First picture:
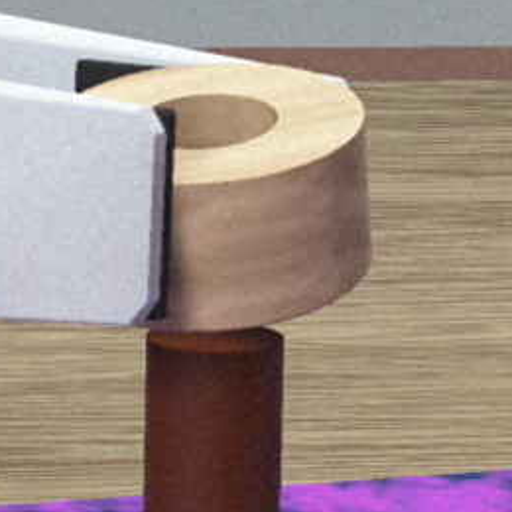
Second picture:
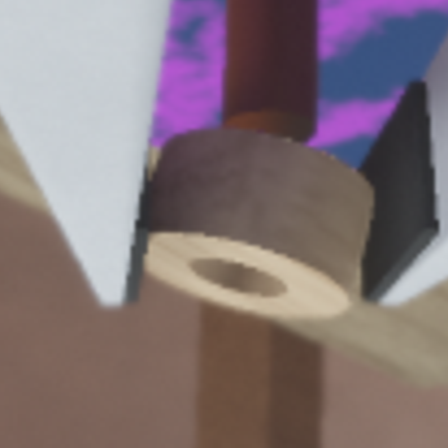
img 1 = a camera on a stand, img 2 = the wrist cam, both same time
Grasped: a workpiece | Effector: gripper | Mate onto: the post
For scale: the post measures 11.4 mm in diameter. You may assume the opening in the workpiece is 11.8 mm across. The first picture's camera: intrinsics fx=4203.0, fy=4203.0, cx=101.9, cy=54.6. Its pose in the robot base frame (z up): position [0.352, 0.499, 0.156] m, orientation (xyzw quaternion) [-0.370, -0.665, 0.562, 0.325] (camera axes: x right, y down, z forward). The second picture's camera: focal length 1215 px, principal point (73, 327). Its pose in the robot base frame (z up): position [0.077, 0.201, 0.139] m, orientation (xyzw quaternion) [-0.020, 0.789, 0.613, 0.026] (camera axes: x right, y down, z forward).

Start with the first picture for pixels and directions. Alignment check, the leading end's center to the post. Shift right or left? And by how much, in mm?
Right, 0.1 mm
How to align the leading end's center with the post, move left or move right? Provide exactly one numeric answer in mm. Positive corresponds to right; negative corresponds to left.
+0.1
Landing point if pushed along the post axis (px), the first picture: (213, 336)
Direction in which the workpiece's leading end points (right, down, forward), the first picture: [0.07, 0.93, 0.36]
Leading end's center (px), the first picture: (215, 266)
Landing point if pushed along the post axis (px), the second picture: (267, 130)
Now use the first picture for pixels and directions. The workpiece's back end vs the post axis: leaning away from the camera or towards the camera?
Towards
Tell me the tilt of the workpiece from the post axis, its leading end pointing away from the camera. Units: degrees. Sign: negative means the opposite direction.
+12
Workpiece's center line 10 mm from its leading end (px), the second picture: (244, 254)
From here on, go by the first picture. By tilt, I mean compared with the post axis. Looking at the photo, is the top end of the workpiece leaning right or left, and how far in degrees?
Left, 5°
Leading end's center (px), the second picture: (266, 176)
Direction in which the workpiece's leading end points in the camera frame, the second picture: [0.29, -0.93, 0.21]
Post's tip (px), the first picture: (215, 336)
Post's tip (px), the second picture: (268, 130)
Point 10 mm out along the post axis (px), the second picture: (266, 210)
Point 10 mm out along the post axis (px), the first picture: (217, 216)
